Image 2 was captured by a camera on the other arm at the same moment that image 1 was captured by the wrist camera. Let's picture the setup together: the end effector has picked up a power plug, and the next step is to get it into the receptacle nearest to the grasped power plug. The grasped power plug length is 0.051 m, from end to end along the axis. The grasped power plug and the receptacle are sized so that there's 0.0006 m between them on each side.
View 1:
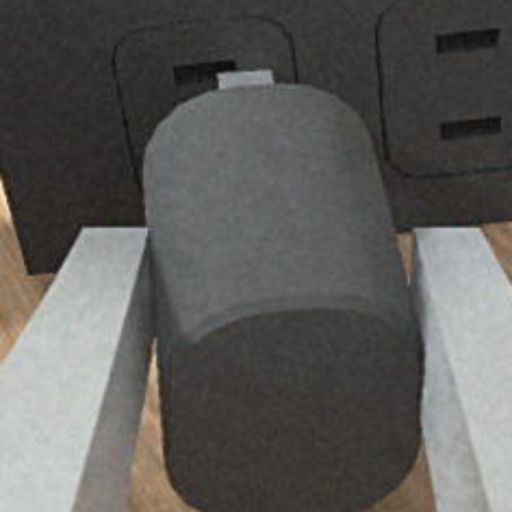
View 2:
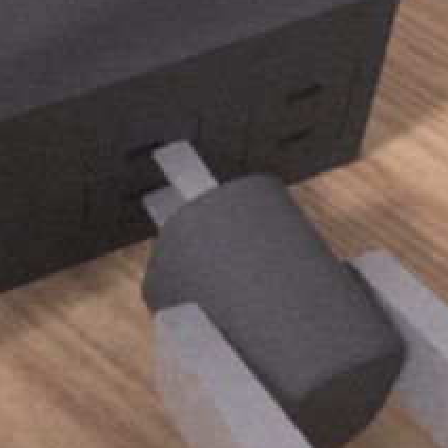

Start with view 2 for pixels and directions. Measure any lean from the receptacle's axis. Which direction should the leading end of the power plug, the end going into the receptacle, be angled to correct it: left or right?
right

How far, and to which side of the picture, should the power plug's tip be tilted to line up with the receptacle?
3.1° to the right

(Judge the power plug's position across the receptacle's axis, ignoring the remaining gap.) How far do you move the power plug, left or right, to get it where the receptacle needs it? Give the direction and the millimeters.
3.4 mm left

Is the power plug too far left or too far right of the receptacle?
right

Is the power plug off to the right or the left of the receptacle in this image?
The right

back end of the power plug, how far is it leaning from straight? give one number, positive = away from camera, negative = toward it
+1.9°

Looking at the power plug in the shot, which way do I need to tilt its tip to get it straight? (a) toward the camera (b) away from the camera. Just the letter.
b

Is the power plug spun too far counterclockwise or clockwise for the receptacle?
Clockwise

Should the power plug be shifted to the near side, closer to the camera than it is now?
Yes

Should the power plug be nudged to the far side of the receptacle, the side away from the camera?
No
